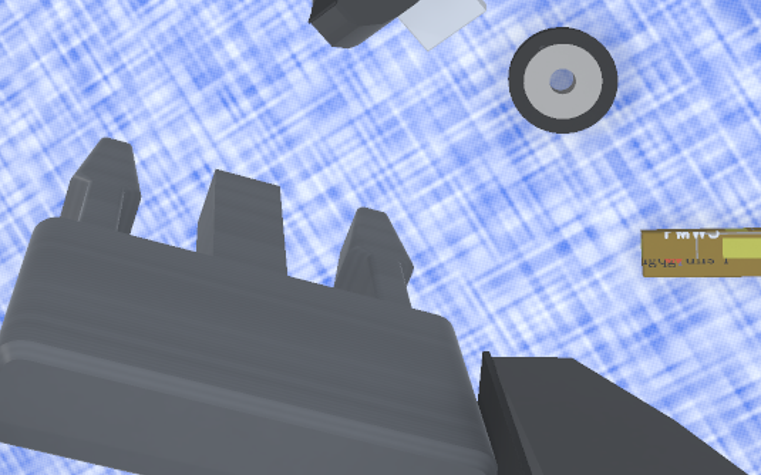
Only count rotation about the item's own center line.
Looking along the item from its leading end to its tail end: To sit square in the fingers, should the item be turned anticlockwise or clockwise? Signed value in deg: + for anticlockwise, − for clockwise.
-17
